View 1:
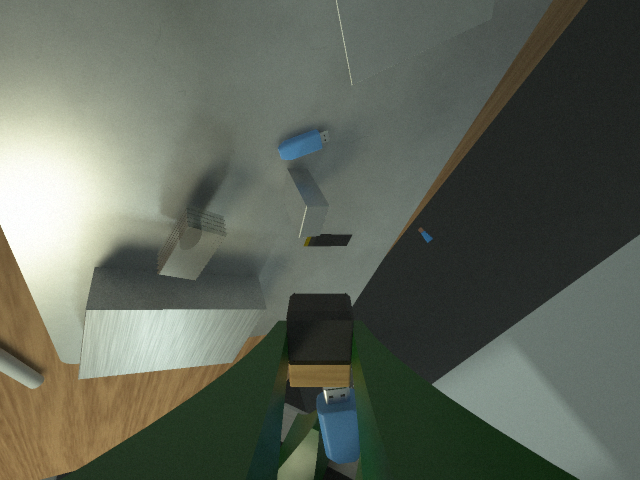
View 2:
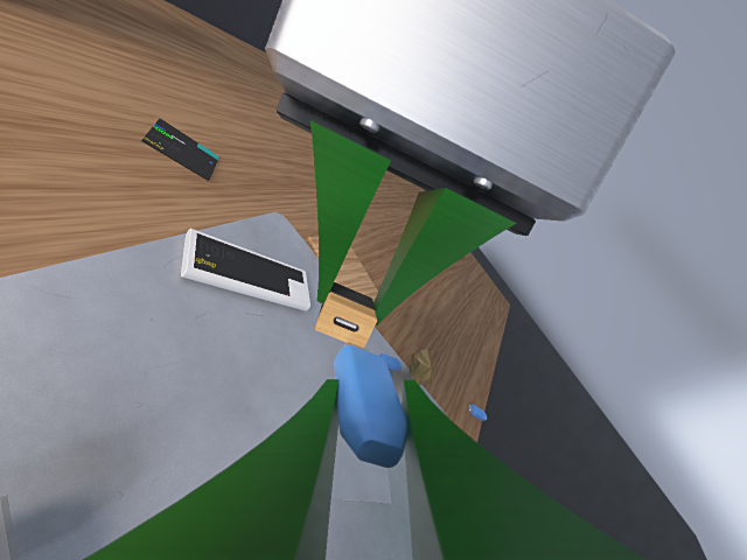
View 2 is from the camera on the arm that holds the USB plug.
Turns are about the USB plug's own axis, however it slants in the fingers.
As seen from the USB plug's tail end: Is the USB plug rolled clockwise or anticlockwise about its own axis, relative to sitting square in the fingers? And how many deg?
Clockwise, 27°
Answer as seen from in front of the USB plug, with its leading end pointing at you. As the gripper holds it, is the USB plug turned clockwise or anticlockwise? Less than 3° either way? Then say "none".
Anticlockwise
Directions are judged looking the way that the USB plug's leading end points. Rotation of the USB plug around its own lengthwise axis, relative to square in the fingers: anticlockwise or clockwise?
Clockwise
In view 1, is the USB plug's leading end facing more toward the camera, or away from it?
Toward
